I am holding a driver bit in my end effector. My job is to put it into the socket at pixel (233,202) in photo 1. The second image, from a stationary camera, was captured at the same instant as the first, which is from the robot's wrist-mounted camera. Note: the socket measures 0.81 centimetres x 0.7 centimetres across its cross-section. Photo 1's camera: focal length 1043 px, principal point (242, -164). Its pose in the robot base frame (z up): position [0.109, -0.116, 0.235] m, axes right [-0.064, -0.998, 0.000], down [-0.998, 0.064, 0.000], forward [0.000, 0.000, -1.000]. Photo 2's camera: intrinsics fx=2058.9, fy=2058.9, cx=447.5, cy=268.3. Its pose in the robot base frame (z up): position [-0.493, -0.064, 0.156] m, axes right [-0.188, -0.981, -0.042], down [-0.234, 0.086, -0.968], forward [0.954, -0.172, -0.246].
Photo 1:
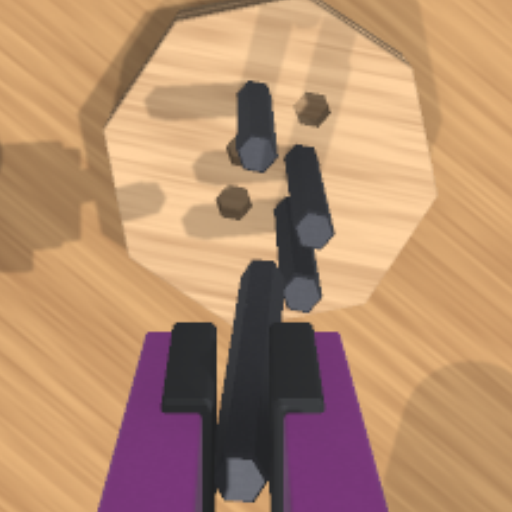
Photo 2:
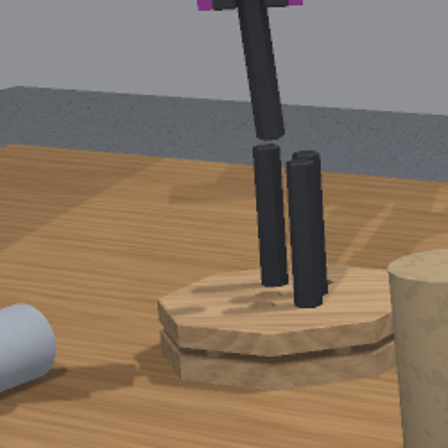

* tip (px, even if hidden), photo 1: (263, 277)
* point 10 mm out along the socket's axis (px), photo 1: (233, 220)
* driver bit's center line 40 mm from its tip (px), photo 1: (243, 438)
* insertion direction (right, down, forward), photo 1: [0.00, 0.00, 1.00]
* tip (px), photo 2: (271, 137)
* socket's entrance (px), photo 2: (262, 305)
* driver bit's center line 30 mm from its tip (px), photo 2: (254, 25)
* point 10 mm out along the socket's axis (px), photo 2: (259, 269)
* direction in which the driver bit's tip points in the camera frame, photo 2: [0.11, 0.93, 0.36]
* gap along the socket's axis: 44 mm
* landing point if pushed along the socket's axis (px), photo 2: (281, 301)
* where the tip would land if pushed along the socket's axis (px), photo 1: (258, 188)

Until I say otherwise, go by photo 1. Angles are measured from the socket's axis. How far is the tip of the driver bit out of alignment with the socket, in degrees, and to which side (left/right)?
5 degrees, right

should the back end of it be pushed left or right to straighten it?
right

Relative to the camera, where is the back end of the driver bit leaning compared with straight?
Away from the camera

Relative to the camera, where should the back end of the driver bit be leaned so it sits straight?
Toward the camera

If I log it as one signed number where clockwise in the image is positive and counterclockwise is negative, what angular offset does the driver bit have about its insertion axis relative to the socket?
-11°

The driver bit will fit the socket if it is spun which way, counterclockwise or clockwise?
clockwise

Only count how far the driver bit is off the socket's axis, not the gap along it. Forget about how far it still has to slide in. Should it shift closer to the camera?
No

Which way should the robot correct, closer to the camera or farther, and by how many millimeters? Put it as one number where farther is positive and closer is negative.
+3 mm
